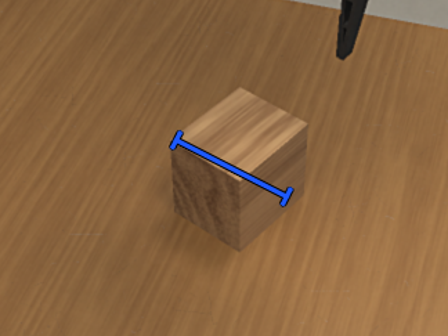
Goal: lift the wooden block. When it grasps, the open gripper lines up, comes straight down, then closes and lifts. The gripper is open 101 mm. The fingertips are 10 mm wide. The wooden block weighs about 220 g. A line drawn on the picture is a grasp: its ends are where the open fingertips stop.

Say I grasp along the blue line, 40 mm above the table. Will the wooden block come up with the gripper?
Yes.
